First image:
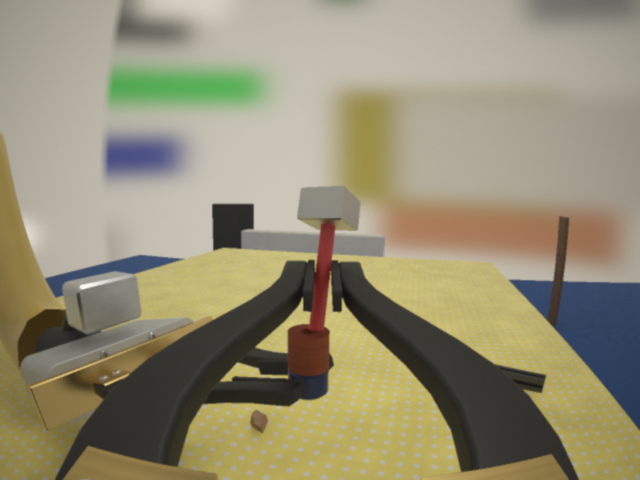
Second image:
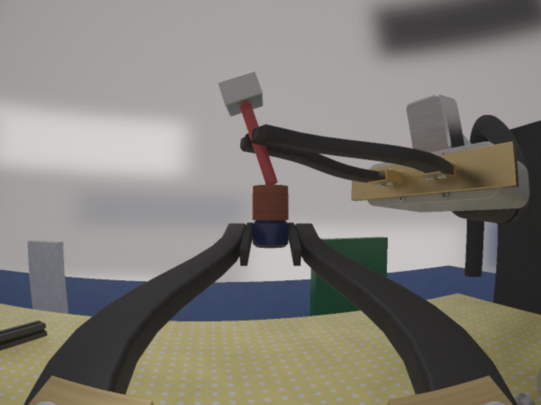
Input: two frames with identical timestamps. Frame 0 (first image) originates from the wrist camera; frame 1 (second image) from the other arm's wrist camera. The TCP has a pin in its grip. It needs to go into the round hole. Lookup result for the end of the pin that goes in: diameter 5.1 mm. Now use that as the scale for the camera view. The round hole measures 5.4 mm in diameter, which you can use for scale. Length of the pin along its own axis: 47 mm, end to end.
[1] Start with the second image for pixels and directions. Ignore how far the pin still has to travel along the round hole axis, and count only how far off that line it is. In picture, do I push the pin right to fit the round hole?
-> No

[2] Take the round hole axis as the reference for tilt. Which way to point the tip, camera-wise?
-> Toward the camera.

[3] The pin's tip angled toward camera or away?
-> away

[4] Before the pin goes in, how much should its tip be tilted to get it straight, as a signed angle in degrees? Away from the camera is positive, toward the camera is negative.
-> -2.7°

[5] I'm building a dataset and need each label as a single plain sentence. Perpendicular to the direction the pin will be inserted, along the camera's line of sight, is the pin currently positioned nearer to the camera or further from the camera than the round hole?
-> It is positioned further from the camera.

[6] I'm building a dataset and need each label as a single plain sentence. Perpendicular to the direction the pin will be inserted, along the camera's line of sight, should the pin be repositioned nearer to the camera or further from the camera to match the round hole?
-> It should be repositioned nearer to the camera.

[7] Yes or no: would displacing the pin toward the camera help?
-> Yes

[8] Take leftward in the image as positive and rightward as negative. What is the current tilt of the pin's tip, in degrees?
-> -18.5°

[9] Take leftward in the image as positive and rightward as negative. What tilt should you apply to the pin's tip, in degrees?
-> 18.5°

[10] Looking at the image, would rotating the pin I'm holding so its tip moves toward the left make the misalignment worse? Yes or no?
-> No
